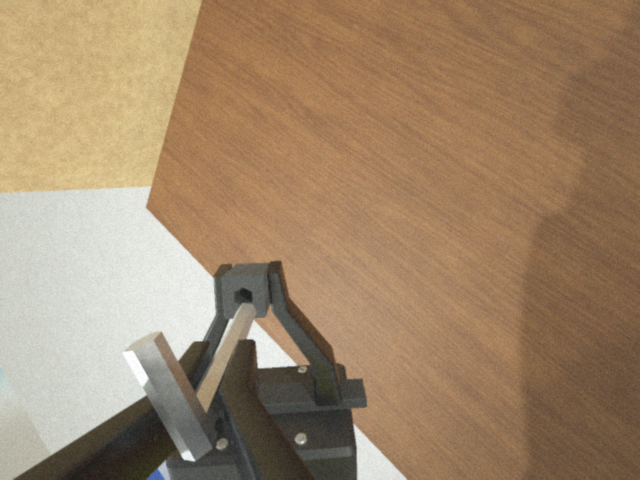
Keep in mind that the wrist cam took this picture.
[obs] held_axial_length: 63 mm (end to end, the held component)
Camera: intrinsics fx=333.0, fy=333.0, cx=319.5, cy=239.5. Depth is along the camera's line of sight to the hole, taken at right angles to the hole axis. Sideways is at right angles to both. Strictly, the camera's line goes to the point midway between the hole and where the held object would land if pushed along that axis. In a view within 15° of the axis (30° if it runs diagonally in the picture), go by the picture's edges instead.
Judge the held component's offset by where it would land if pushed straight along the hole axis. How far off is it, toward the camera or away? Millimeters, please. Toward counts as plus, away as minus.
-2 mm
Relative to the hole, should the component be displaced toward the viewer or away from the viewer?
Toward the viewer
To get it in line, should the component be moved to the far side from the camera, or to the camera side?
To the camera side, 2 mm.
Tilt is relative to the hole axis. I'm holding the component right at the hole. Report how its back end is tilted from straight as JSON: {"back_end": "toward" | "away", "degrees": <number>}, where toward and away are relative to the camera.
{"back_end": "away", "degrees": 2}
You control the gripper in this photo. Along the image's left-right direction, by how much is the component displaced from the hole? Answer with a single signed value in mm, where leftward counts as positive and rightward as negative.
-4 mm
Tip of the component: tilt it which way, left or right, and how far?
2° to the right
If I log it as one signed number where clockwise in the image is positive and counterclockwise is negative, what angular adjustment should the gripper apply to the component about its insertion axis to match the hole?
20°
